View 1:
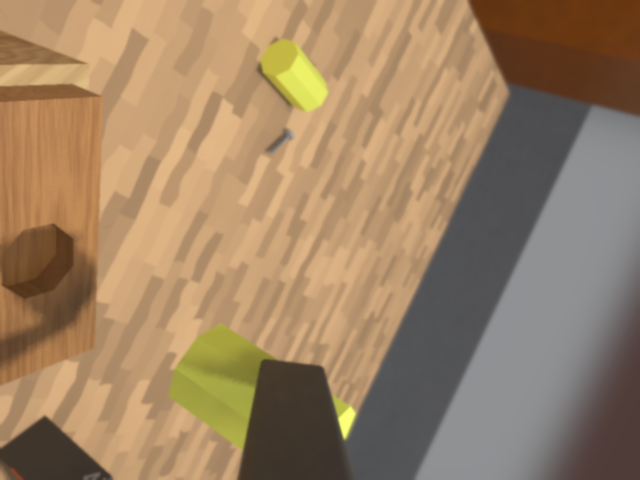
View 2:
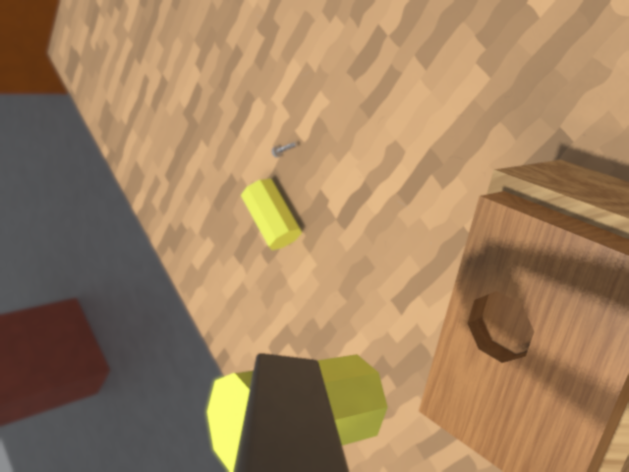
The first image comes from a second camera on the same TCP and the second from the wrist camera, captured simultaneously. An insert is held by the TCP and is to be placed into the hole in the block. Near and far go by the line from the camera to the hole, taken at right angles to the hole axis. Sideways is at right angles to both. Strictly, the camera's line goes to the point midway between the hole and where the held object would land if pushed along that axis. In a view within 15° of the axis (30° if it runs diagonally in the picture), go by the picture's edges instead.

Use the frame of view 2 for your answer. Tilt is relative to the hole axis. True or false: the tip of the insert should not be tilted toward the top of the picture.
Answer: False

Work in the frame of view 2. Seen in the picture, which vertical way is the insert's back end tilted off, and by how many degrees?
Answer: Up, 9.8°

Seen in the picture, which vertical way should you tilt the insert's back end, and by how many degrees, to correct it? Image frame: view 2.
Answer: Down, 9.8°

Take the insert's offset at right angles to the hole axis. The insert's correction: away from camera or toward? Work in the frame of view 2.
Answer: Toward the camera.

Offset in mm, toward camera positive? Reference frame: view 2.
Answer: -2.0 mm
